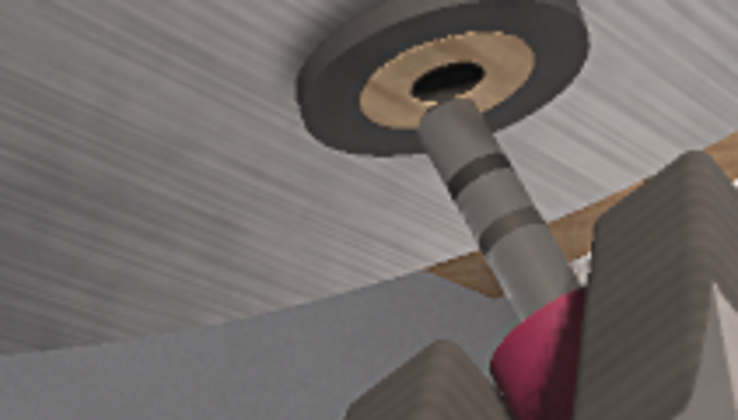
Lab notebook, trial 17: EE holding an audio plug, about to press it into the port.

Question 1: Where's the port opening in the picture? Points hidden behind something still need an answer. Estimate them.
x=447, y=81
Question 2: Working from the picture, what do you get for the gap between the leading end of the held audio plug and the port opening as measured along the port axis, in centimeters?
0.18
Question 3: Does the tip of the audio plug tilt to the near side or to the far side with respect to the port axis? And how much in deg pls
2° to the far side
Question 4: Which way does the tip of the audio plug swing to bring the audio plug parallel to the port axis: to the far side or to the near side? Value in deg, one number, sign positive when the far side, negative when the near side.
-2
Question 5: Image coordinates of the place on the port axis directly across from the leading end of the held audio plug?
x=456, y=111
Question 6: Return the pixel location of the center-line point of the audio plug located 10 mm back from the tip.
x=529, y=265
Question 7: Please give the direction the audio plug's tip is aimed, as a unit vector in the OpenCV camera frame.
[-0.46, -0.74, 0.49]
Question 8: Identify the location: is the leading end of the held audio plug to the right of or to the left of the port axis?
Left
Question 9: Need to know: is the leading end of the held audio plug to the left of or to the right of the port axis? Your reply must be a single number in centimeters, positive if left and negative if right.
0.08
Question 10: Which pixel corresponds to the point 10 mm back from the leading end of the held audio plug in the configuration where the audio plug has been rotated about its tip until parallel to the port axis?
x=493, y=283
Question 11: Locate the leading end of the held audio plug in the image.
x=441, y=111
